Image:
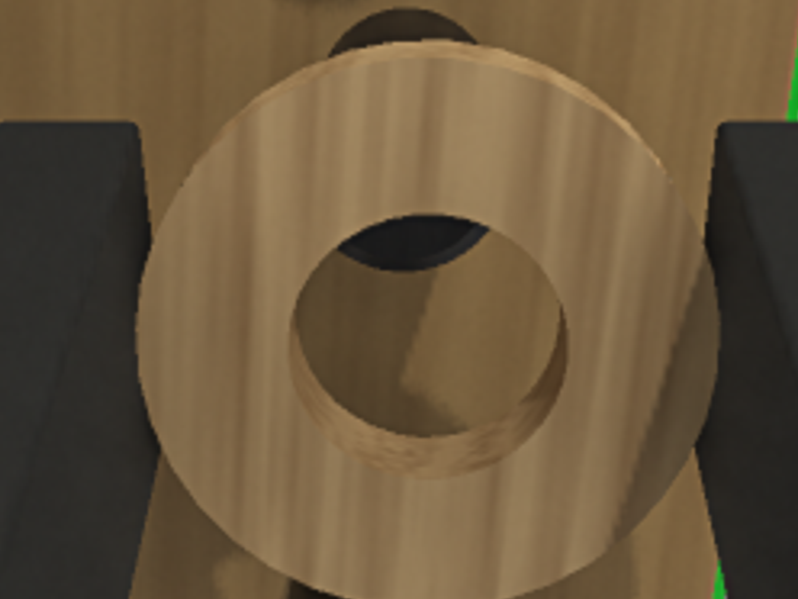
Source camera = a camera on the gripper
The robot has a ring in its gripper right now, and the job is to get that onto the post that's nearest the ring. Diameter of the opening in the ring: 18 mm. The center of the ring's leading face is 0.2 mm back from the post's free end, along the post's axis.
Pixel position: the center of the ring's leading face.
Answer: (427, 315)

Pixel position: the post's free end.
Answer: (402, 172)

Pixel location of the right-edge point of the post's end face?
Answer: (493, 174)

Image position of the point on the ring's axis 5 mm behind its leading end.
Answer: (428, 339)

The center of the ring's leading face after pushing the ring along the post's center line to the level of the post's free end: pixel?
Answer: (427, 314)

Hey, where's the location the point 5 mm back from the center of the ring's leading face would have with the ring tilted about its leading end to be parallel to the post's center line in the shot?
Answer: (427, 339)

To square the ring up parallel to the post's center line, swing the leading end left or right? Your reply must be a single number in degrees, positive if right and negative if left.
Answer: 0

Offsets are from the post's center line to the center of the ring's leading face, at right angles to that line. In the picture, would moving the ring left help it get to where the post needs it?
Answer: Yes

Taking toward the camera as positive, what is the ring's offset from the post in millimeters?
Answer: -10 mm

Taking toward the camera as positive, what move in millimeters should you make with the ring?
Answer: 10 mm
